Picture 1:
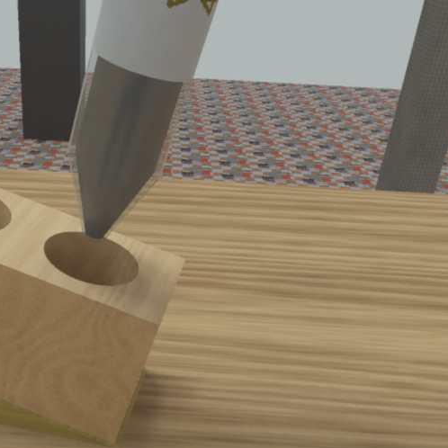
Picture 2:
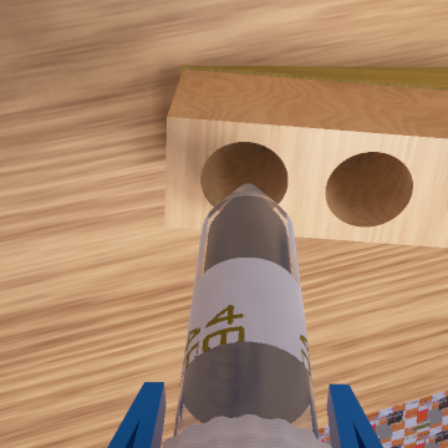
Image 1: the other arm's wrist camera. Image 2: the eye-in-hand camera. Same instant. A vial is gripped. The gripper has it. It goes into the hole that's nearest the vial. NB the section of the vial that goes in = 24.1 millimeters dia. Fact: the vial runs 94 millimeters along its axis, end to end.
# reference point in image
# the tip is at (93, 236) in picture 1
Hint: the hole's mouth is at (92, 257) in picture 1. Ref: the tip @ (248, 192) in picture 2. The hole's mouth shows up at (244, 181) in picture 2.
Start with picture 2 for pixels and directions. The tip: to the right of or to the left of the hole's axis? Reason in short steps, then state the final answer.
Tip at (248, 192), hole at (244, 181)
Gap along the axis ≈ 6.2 mm
Pushed straight in, it lands at (248, 181)
Its miss has a component of 3.8 px to the right
Scale that way ≈ 3.27 px/mm
Offset = 3.8 / 3.27 = 1.2 mm
So: right

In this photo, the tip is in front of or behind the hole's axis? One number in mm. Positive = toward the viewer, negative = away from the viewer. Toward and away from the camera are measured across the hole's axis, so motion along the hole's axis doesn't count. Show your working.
Picture 2: tip at (248, 192), hole at (244, 181)
Picture 1: tip at (93, 236), hole at (92, 257)
Let g be the gap along the axis, d the offset away from picture 2's camera, and s the offset to the right in picture 2
s ≈ 1.2 mm
In picture 2 it looks 3.2 mm out along the axis: 0.5 g + 0.87 d - 0.01 s = 3.2
In picture 1 it looks 5.5 mm out along the axis: 0.87 g + 0.49 d + 0.04 s = 5.5
Solving: g = 6.2 mm, d = 0.1 mm
So: -0.1
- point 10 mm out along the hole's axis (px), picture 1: (101, 225)
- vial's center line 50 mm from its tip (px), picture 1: (147, 46)
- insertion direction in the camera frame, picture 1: [-0.27, 0.78, 0.56]
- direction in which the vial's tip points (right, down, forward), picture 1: [-0.27, 0.78, 0.56]
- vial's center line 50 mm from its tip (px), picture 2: (247, 312)
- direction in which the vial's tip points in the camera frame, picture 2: [0.01, -0.44, 0.90]
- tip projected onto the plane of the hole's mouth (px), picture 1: (88, 255)
